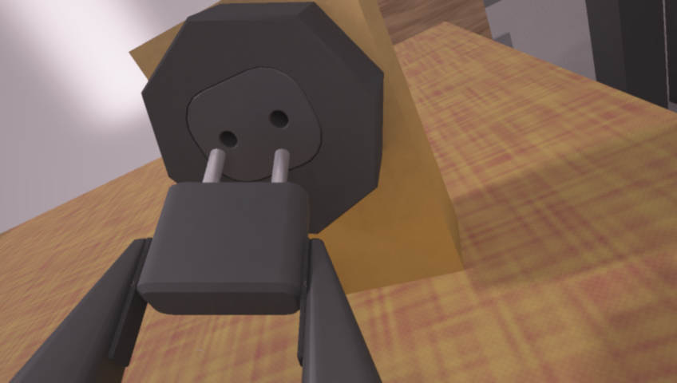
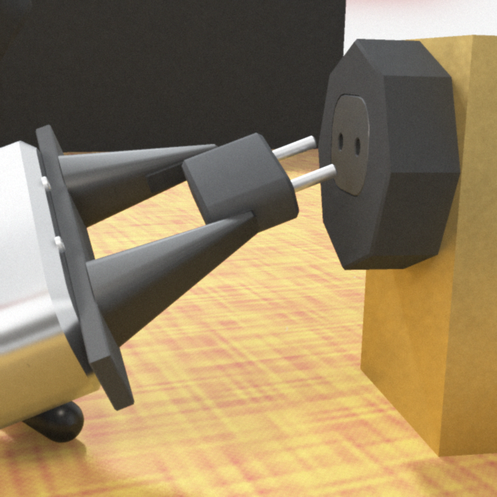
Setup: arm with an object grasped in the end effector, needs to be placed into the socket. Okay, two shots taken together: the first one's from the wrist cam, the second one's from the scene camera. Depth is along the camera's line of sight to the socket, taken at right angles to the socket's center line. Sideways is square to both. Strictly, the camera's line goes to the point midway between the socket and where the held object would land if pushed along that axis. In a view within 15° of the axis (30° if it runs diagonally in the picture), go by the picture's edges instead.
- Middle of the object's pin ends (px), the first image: (250, 152)
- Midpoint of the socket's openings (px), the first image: (253, 130)
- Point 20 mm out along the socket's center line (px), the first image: (228, 161)
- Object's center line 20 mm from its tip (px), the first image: (240, 208)
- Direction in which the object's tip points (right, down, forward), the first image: [0.00, -0.80, 0.59]
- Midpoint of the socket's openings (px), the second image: (348, 144)
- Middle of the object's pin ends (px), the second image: (325, 155)
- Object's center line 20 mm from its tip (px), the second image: (270, 176)
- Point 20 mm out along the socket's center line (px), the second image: (291, 143)
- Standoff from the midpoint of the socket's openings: 8 mm
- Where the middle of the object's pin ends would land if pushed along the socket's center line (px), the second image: (348, 155)
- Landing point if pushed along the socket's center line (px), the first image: (259, 140)
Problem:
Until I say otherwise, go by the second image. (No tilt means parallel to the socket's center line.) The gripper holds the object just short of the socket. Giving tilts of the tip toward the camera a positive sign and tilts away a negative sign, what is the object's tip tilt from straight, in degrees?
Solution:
+3°
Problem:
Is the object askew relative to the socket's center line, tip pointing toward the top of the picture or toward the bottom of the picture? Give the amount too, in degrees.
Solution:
21° up
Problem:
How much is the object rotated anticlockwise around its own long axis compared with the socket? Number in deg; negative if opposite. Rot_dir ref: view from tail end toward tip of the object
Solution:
-26
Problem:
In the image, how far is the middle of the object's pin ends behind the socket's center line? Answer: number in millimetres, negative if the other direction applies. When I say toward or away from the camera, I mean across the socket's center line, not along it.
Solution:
0
